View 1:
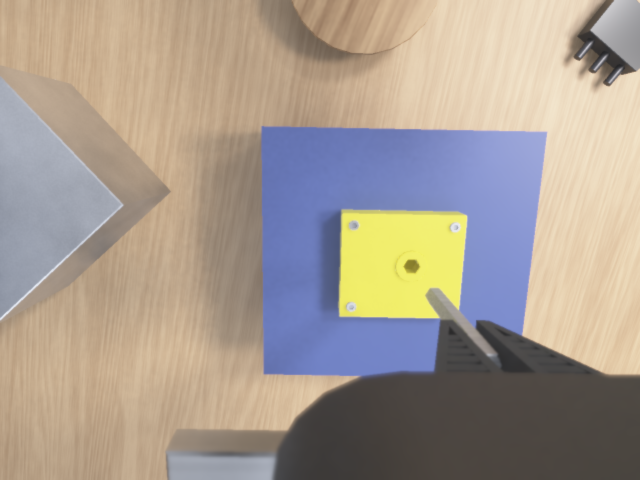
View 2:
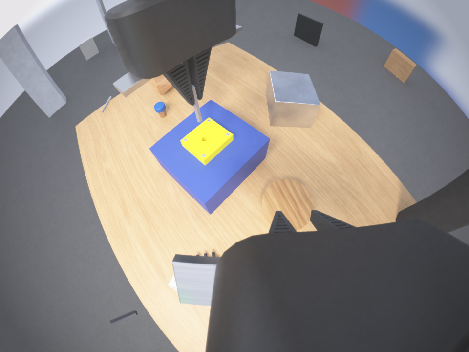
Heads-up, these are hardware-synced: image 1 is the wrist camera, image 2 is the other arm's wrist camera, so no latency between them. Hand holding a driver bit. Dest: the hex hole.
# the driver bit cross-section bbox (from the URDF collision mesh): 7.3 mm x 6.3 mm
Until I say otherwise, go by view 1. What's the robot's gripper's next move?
It's lined up and straight, so push it straight in.
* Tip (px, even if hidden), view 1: (433, 295)
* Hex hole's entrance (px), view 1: (411, 266)
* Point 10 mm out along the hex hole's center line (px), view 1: (416, 272)
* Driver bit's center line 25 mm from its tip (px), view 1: (453, 319)
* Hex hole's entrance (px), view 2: (204, 138)
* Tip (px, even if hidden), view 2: (199, 120)
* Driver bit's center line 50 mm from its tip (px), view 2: (192, 91)
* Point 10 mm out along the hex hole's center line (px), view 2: (203, 134)
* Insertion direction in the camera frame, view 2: [0.01, 0.42, 0.91]
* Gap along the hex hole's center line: 40.7 mm
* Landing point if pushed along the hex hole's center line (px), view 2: (204, 139)
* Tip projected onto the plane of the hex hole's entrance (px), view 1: (412, 267)
